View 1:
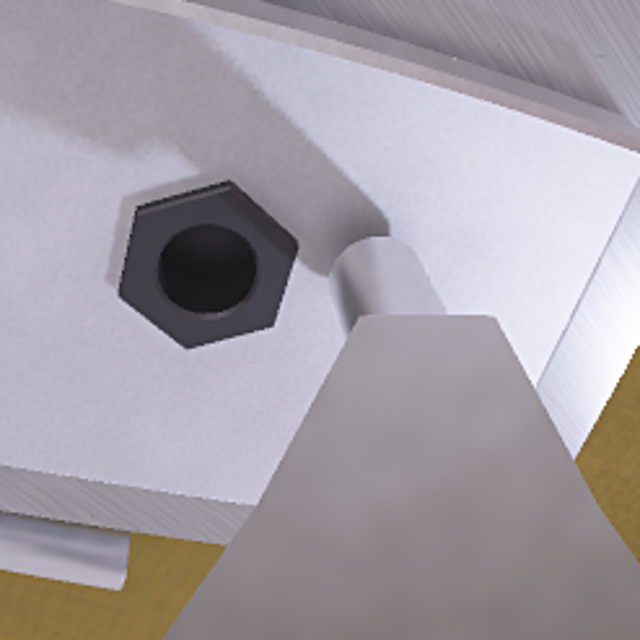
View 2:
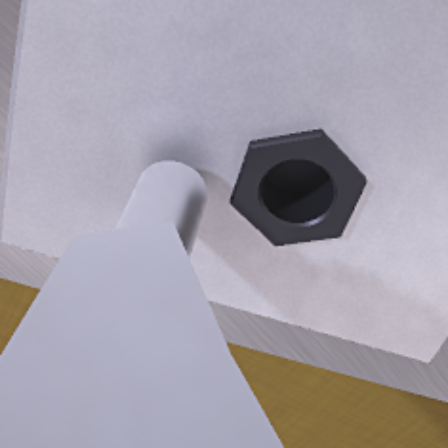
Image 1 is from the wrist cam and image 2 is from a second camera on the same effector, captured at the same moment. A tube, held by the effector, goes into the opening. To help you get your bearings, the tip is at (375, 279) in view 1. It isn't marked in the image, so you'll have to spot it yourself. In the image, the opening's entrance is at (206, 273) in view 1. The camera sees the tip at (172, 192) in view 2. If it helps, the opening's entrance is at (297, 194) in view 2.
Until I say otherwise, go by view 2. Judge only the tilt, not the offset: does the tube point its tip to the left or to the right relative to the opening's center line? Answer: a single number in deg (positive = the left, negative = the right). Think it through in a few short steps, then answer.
Tip at (172, 192)
10 mm back along its center line: (161, 222)
If it were straight, that would be at (164, 222)
The difference has a component of 3.3 px to the left
At about 5.73 px/mm, that's 3.3 / 5.73 = 0.6 mm
Its back end leans asin(0.6 / 10) = 3° that way, so its tip points to the right
Final answer: -3

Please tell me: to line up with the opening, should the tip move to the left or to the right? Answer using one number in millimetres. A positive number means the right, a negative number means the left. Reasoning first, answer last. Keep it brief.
Tip at (172, 192), opening at (297, 194)
Gap along the axis ≈ 2.5 mm
Pushed straight in, it lands at (174, 185)
Its miss has a component of 123.7 px to the left
Scale that way ≈ 5.35 px/mm
Offset = 123.7 / 5.35 = 23.1 mm
Final answer: 23.1

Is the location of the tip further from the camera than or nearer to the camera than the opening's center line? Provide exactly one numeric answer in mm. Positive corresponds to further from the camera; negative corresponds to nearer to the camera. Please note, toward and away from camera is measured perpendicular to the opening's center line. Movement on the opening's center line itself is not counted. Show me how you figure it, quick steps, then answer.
View 2: tip at (172, 192), opening at (297, 194)
View 1: tip at (375, 279), opening at (206, 273)
Let g be the gap along the axis, d the offset away from view 2's camera, and s the offset to the right in view 2
s ≈ -23.1 mm
In view 2 it looks -0.7 mm out along the axis: 0.53 g + 0.84 d + 0.15 s = -0.7
In view 1 it looks 0.4 mm out along the axis: 0.48 g - 0.88 d - 0.03 s = 0.4
Solving: g = 2.5 mm, d = 1.7 mm
Final answer: 1.7
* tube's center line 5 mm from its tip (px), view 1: (383, 297)
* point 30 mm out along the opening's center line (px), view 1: (205, 404)
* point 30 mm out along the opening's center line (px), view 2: (298, 299)
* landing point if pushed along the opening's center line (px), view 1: (373, 271)

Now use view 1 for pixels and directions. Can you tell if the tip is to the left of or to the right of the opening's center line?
right

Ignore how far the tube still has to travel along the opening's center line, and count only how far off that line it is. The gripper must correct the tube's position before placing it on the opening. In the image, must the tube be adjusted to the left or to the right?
To the left
